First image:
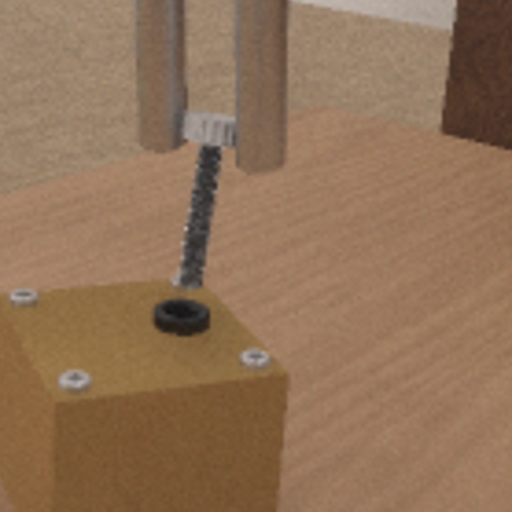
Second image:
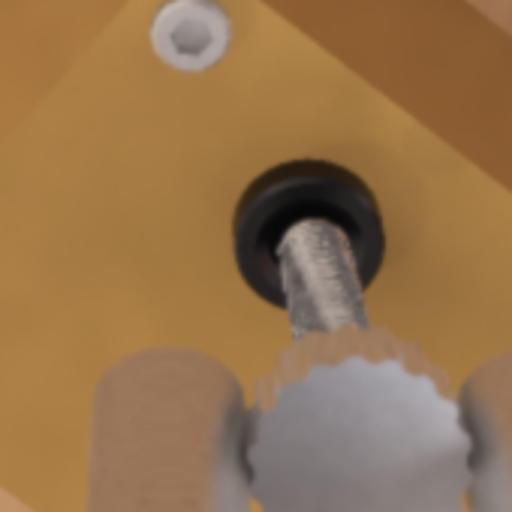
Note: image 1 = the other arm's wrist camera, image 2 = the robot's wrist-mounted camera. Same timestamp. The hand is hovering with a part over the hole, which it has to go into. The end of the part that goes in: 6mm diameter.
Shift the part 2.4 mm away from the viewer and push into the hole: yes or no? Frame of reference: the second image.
No. Swing the part's back end 11° away from the viewer, pivoting on its leading end. Then make that move, and push it straight in.
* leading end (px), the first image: [189, 286]
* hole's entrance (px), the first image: [182, 309]
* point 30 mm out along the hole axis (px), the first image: [190, 183]
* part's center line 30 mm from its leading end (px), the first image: [210, 155]
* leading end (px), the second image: [315, 253]
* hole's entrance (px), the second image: [309, 248]
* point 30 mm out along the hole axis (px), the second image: [336, 470]
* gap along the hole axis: 4.9 mm
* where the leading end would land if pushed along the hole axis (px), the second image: [311, 222]
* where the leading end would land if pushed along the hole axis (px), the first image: [187, 306]
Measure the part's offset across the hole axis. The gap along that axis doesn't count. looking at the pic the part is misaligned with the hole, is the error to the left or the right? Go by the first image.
to the right
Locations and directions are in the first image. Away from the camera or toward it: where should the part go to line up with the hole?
Toward it
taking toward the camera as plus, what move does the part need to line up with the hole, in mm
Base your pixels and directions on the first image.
+2.1 mm
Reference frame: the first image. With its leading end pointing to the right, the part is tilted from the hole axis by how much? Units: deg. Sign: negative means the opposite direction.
-5
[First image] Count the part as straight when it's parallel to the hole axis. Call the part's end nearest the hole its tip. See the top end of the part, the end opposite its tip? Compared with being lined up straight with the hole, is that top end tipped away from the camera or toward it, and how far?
Away from the camera, 9 degrees.
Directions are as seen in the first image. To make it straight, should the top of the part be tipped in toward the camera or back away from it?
It should be tipped 9 degrees in toward the camera.
